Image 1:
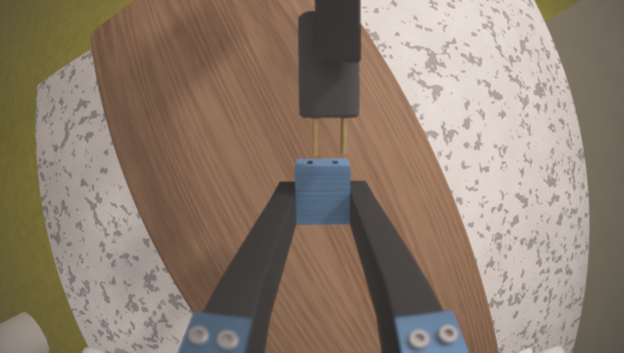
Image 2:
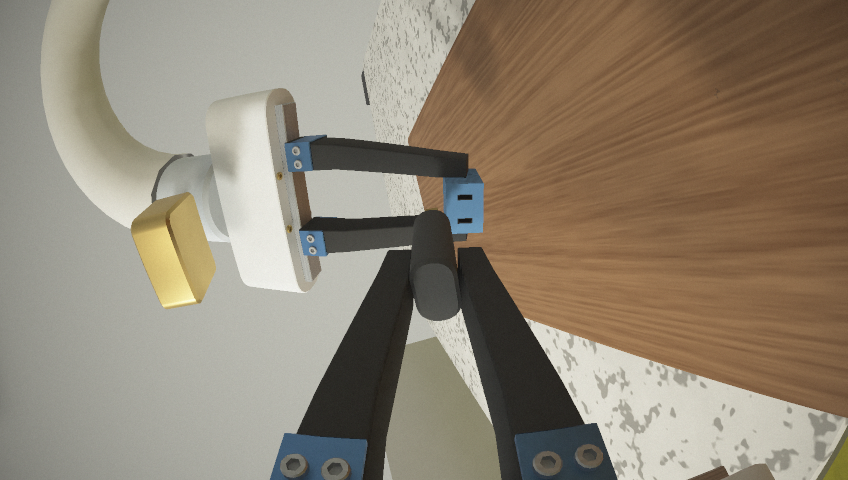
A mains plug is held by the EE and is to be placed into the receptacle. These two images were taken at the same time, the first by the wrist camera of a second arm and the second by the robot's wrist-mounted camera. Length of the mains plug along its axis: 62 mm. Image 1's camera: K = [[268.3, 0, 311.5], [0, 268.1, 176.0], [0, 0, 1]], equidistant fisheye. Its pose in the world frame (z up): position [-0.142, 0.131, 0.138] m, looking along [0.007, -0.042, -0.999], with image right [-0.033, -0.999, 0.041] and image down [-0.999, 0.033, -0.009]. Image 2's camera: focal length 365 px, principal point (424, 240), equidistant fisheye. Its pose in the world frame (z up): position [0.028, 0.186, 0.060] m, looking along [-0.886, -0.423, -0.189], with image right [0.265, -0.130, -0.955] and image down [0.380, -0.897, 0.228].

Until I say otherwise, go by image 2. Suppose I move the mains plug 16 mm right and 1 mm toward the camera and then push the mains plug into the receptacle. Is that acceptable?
Not yet. Roll the mains plug 8.2° clockwise, as seen from its rear end. Then make that move, and push it straight in.
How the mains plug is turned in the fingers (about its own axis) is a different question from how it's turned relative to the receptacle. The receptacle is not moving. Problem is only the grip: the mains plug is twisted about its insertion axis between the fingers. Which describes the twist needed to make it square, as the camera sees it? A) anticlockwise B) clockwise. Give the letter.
B
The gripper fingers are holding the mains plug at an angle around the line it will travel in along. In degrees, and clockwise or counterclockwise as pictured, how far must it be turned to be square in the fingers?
8.2 degrees, clockwise
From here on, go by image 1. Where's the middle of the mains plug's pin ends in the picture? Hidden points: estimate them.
(329, 154)
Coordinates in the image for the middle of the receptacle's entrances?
(322, 162)
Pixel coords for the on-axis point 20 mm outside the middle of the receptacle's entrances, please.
(321, 122)
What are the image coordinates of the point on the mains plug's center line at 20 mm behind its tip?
(329, 109)
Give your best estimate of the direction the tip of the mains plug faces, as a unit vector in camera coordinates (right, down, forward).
[0.01, 0.96, 0.27]
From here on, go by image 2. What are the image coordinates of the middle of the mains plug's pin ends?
(433, 221)
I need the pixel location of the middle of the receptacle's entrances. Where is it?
(465, 209)
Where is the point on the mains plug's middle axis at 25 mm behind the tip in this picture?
(434, 244)
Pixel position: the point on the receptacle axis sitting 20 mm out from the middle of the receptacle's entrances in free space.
(469, 224)
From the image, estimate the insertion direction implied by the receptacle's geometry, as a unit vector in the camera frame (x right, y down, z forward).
[-0.01, -0.43, 0.90]
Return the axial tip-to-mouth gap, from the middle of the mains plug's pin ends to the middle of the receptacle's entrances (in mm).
7 mm
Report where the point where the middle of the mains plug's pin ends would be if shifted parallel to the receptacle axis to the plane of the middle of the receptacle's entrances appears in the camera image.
(433, 216)
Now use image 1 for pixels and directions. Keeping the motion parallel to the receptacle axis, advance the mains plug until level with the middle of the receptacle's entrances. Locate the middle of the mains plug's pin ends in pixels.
(329, 169)
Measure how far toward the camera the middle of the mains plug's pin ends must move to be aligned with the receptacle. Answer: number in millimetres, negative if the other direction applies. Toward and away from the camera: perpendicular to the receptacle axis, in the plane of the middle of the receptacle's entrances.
-16
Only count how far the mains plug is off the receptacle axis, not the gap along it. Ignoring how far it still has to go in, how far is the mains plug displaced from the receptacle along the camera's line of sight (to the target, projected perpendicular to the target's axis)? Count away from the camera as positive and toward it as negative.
-16 mm
